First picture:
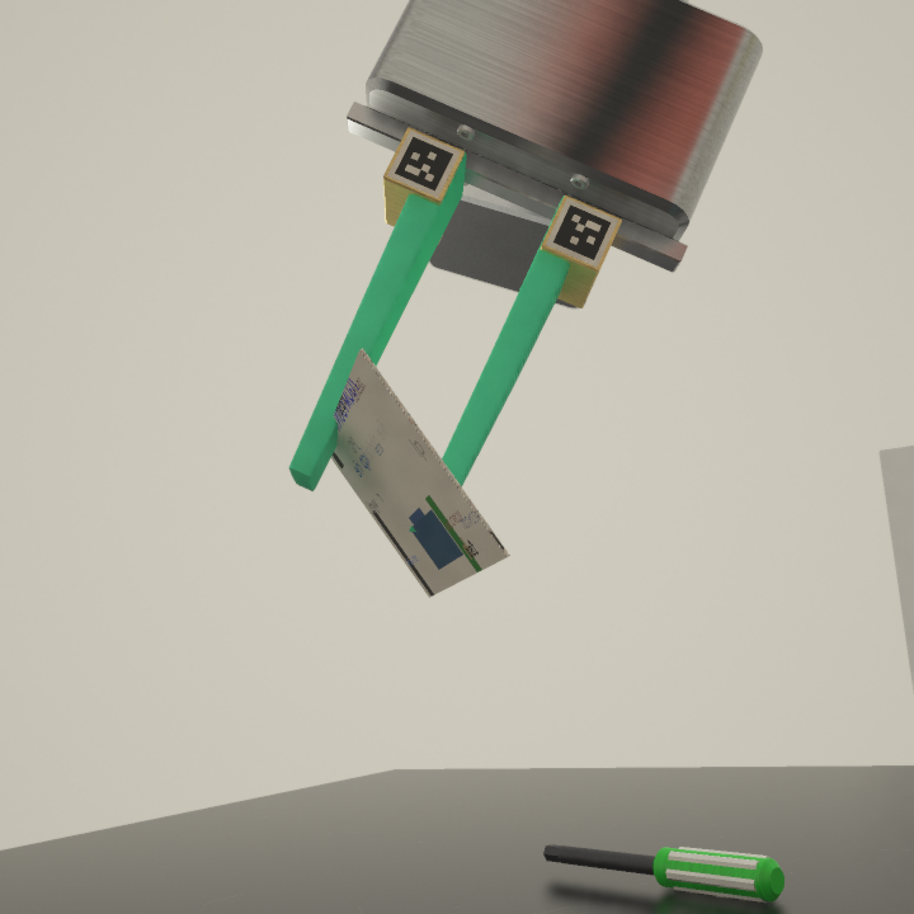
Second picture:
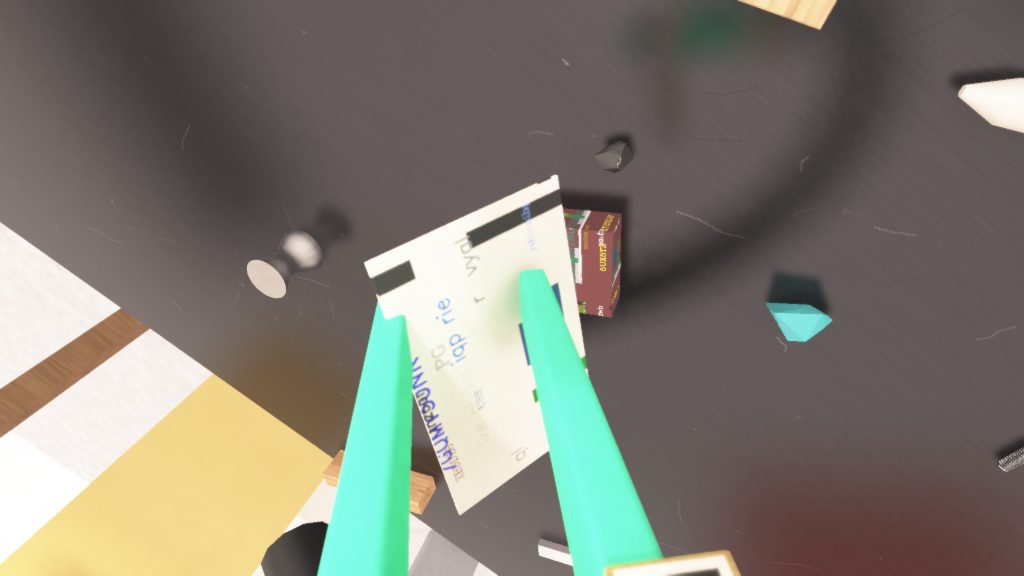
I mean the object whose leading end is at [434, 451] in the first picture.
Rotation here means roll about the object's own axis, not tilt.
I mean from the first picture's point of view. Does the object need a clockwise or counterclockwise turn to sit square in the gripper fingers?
counterclockwise

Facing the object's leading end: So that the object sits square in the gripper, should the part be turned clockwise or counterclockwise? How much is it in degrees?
29° counterclockwise

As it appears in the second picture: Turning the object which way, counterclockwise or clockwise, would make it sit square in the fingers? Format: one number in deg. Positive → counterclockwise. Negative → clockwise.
-29
